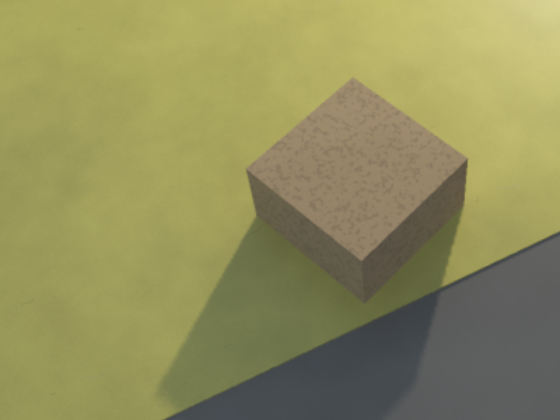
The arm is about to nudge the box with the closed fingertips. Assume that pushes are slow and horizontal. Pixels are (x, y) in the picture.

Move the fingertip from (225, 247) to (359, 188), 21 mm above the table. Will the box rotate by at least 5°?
No
